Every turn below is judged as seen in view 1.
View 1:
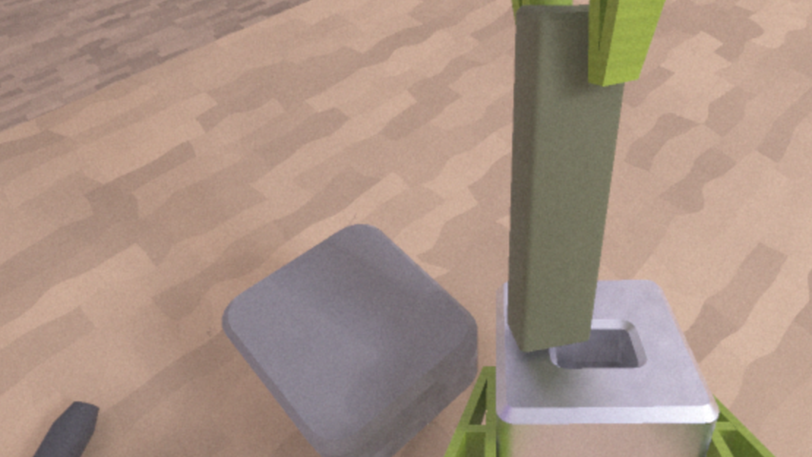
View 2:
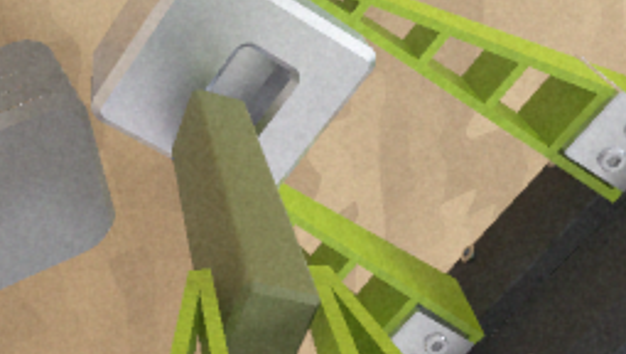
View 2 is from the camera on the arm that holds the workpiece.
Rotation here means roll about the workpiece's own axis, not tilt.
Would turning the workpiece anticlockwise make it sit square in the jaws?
Yes
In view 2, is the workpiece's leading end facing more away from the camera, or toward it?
Away
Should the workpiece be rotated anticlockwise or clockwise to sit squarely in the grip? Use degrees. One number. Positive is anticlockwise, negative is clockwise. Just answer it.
+18
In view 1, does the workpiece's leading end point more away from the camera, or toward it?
Away
